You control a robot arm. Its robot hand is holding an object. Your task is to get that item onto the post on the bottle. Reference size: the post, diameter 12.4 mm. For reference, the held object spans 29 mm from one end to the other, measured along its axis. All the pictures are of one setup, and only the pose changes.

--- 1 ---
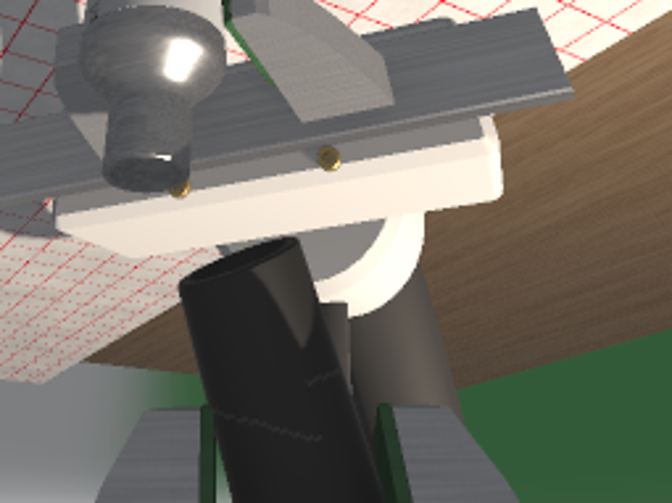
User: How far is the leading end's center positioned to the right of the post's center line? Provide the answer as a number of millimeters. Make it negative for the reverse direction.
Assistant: 12.3
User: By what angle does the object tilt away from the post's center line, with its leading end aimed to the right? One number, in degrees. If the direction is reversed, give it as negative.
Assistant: -18
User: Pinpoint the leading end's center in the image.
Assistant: x=238, y=259
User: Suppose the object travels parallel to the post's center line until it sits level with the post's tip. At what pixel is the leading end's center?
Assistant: x=234, y=166
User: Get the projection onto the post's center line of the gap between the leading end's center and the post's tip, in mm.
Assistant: 11.5 mm

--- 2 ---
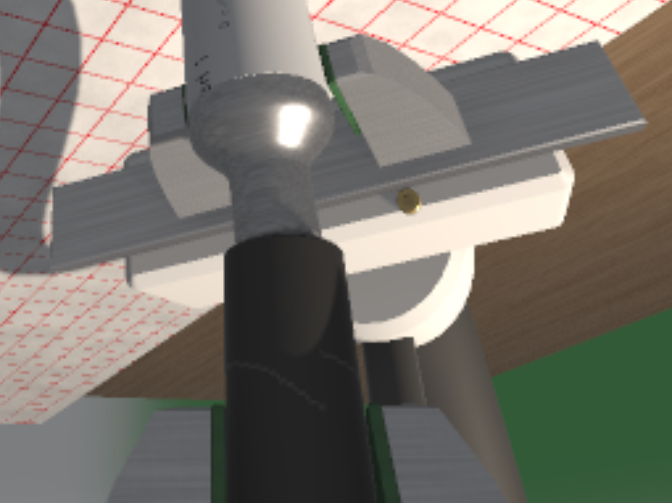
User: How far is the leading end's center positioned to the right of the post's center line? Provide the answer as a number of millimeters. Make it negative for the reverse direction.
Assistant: 0.3
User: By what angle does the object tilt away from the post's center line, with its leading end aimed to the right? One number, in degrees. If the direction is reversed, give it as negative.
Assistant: 5
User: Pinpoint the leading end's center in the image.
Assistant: x=283, y=254
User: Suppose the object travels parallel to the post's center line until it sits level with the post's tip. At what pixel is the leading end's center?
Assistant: x=280, y=235
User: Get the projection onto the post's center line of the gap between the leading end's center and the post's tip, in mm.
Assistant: 2.3 mm

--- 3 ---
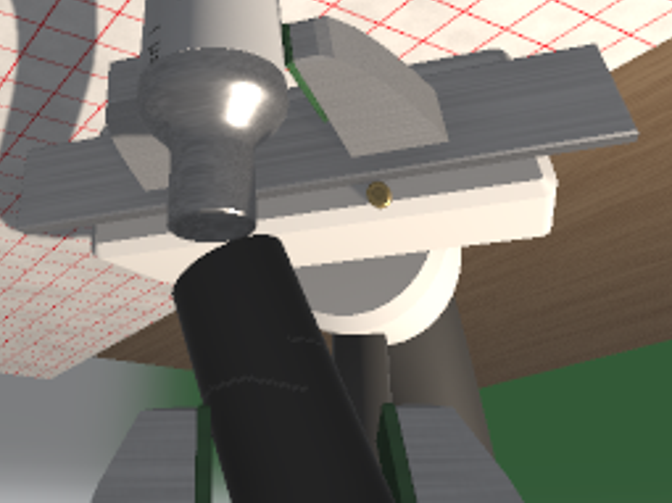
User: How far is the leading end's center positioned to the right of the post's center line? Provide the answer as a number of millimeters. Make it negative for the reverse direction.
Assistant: 2.1
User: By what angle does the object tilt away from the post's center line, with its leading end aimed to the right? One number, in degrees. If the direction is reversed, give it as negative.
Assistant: -21
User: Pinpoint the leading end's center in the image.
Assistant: x=227, y=268
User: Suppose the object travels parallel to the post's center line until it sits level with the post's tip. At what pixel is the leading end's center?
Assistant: x=227, y=236
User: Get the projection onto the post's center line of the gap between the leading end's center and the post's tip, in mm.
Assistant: 4.0 mm

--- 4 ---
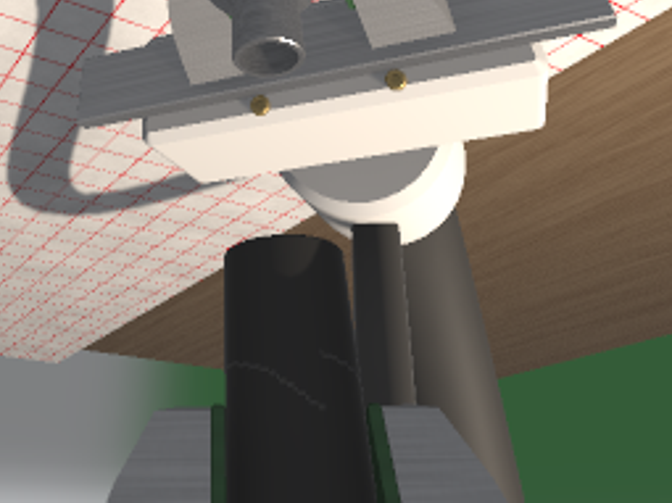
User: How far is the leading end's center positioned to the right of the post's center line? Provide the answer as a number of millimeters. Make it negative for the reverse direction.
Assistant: 0.0
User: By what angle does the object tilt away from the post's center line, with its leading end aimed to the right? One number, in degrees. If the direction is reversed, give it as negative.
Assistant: 0
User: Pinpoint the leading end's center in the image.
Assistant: x=283, y=254
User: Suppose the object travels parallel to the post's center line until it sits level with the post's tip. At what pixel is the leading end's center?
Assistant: x=268, y=59
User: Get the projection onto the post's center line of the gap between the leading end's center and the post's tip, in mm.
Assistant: 29.7 mm

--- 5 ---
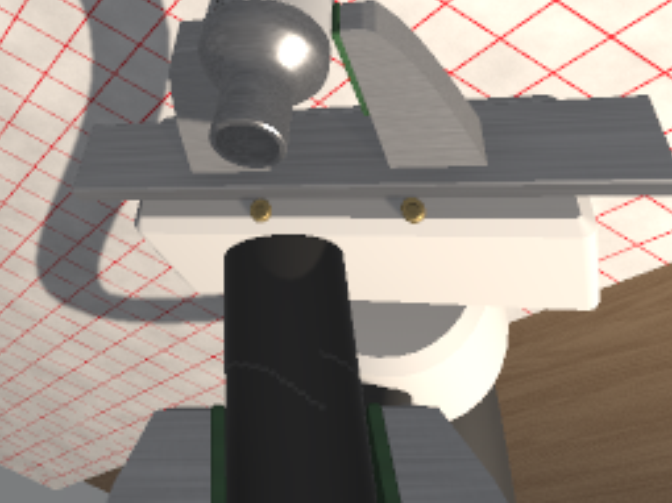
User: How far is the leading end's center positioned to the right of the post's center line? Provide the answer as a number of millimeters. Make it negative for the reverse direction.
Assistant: 7.3
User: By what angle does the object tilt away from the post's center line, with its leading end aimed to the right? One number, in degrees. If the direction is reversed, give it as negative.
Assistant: -12
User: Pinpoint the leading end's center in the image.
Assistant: x=283, y=254
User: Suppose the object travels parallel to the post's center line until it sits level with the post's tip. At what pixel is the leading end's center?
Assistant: x=293, y=153
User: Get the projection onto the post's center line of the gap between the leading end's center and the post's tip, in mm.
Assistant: 15.1 mm

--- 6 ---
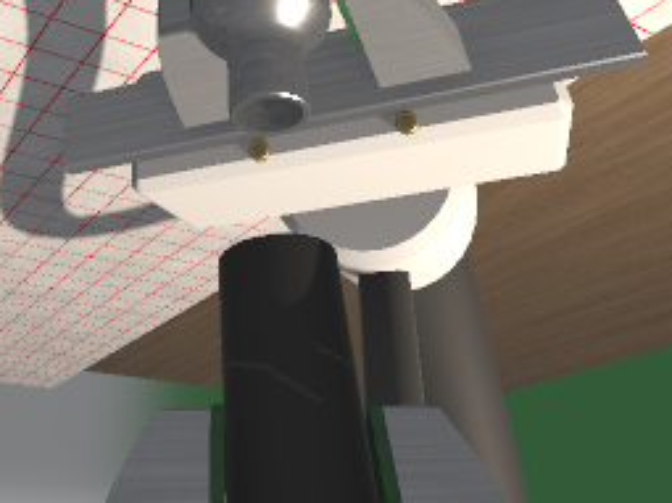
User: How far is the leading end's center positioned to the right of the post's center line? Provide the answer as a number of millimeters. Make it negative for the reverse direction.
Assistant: -0.6
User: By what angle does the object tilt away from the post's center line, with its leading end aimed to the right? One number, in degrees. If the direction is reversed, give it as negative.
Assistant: -1
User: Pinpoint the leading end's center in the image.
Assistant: x=277, y=256
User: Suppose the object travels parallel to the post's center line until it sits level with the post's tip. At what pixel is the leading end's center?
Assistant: x=267, y=133
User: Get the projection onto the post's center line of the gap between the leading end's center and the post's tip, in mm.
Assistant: 17.4 mm

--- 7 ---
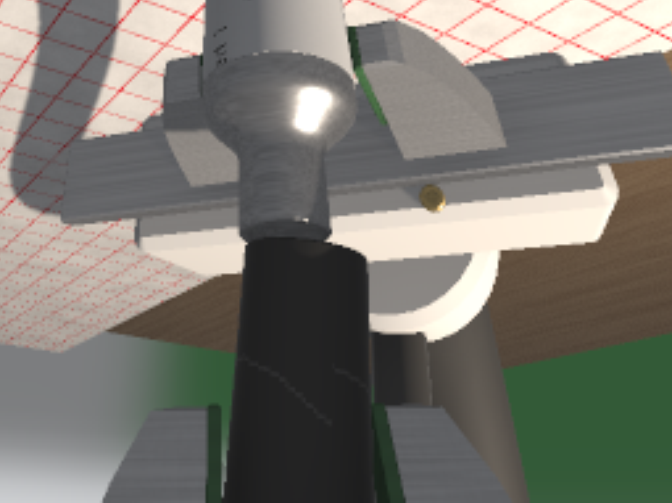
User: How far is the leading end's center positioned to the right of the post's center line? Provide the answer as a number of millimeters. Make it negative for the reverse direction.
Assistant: 2.6
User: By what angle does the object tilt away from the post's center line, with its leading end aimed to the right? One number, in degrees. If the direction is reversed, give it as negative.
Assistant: 7
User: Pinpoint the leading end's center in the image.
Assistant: x=305, y=252
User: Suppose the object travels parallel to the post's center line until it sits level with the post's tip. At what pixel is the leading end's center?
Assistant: x=304, y=238
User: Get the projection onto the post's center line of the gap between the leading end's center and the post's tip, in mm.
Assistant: 1.7 mm
